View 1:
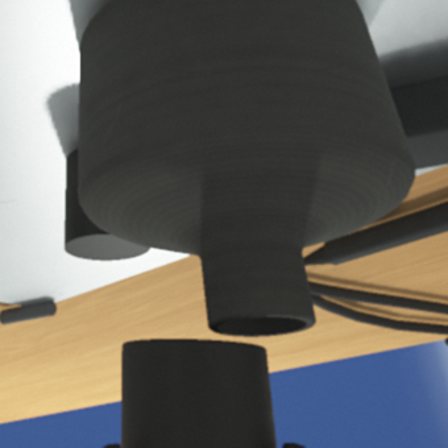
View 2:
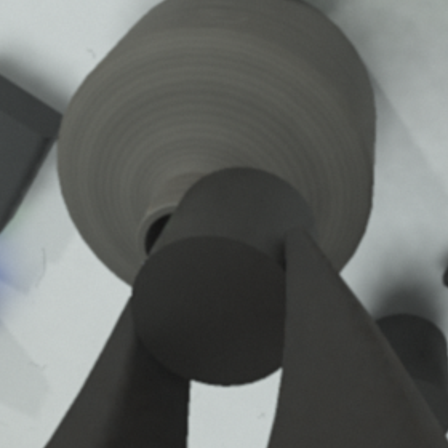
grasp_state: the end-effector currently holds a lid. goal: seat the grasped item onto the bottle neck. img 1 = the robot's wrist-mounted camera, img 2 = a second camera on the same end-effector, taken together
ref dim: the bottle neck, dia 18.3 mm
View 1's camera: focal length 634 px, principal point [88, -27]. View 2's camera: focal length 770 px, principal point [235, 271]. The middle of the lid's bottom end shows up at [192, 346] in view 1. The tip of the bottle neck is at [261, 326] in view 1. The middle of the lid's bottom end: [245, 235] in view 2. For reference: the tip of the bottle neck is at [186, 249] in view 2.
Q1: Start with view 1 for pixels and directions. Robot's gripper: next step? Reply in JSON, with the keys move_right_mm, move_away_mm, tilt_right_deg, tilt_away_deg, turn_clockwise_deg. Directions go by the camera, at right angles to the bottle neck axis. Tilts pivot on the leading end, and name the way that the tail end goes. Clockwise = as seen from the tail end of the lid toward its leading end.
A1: {"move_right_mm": 11.9, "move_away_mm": 2.7, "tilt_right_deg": 3, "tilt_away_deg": -4, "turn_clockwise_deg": 0}
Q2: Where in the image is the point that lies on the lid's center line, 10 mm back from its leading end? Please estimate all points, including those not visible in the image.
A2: [196, 418]
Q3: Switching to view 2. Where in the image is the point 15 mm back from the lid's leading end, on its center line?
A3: [228, 278]
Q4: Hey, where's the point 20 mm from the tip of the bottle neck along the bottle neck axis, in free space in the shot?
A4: [158, 319]
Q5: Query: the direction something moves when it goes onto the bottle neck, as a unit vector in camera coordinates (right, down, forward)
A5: [0.16, -0.55, 0.82]
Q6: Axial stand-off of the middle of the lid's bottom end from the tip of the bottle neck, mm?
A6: 3.0 mm
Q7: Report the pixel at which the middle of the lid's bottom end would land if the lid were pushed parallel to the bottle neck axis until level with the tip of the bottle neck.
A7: [247, 226]
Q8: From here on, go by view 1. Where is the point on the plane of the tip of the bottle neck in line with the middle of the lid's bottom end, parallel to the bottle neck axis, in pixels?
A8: [191, 326]
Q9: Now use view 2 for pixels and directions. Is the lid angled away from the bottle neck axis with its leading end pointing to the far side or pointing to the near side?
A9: Far side
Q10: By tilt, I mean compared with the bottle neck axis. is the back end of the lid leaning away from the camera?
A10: no
